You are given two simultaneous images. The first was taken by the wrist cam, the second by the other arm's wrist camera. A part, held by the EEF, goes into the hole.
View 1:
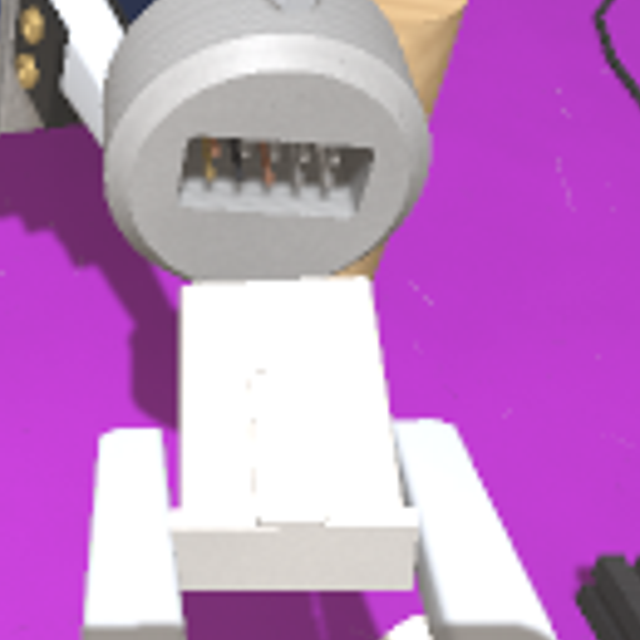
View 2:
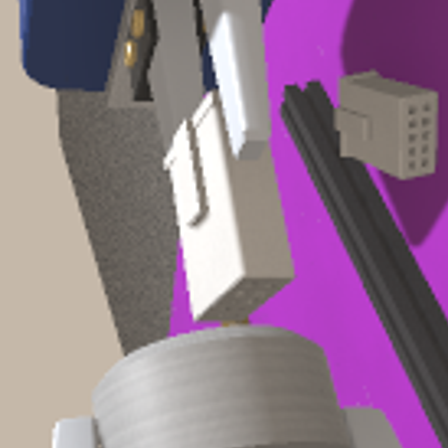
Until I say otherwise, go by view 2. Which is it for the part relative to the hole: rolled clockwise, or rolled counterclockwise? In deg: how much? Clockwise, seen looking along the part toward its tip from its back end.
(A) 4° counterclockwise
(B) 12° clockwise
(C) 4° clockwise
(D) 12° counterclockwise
D
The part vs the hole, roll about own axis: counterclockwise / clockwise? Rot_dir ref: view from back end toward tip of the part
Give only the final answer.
counterclockwise
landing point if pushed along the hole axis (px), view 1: [264, 247]
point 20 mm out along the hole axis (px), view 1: [299, 317]
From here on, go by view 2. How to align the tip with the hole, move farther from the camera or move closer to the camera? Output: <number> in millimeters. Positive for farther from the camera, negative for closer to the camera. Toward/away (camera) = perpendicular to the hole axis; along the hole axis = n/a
-3.2
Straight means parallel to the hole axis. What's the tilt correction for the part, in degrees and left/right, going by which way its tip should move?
3° right
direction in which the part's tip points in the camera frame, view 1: [0.10, -0.70, 0.71]
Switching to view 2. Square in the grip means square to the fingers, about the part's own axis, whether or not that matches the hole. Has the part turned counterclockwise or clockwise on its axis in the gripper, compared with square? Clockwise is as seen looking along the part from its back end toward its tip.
counterclockwise
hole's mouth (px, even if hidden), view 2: [194, 366]
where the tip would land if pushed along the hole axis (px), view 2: [255, 361]
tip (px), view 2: [241, 301]
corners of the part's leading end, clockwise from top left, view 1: [179, 282], [370, 274], [367, 335], [185, 342]
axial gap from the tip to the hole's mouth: 9.4 mm
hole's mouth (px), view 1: [273, 178]
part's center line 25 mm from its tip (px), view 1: [289, 518]
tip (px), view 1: [274, 309]
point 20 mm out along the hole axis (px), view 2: [169, 241]
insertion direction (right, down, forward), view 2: [0.14, 0.92, -0.37]
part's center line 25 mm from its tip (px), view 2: [216, 152]
